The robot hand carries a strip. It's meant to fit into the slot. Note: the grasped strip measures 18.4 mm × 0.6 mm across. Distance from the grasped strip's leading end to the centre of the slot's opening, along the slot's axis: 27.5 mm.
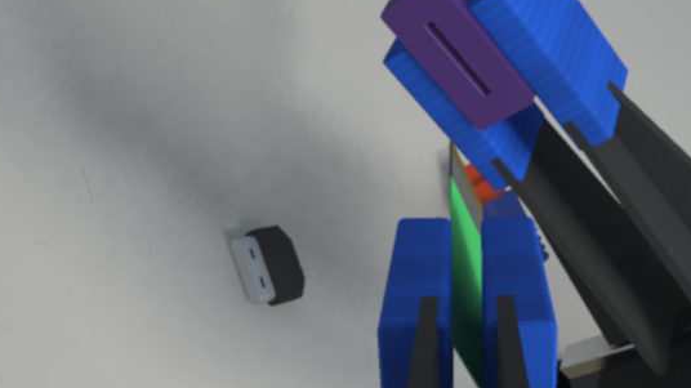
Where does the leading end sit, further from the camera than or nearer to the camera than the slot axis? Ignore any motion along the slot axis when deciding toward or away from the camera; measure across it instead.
further
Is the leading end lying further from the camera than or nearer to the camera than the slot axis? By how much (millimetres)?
further, 4 mm
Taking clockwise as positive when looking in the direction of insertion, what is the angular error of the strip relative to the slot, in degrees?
22°
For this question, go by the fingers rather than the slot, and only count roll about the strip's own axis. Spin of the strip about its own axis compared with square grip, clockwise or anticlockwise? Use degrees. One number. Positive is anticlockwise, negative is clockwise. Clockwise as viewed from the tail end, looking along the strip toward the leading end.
18
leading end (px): (466, 175)
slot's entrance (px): (458, 59)
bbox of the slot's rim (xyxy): [424, 21, 490, 95]
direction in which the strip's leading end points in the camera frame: [-0.02, -0.78, 0.62]
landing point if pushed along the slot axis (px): (497, 92)
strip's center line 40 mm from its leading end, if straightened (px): (410, 330)
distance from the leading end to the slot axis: 11 mm
